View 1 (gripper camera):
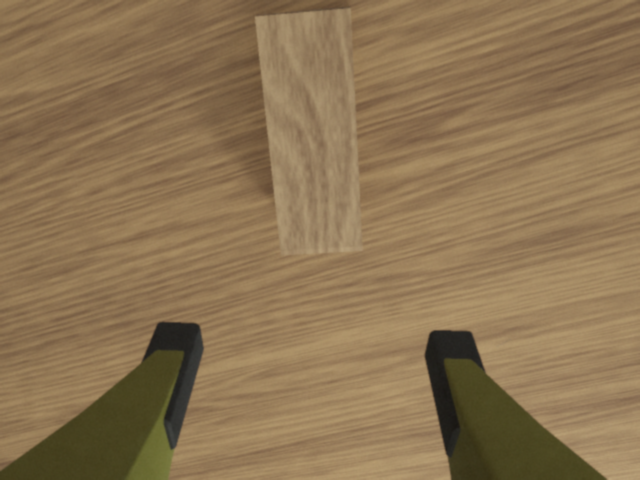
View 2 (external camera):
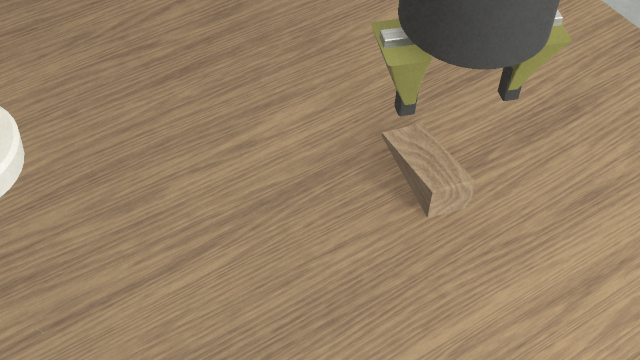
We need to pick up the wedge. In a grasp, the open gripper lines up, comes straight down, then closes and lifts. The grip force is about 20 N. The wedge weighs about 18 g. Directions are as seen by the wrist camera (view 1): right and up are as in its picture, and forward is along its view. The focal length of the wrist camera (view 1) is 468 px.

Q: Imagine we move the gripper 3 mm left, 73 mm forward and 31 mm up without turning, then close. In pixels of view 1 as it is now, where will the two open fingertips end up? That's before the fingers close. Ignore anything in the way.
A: (241, 219) and (376, 223)

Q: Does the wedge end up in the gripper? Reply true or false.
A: true

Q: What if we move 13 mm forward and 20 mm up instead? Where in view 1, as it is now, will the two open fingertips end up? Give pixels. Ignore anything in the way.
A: (214, 249) and (415, 255)

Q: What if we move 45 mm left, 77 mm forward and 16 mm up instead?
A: (137, 257) and (269, 261)

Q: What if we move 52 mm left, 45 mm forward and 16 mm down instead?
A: (79, 356) and (239, 361)
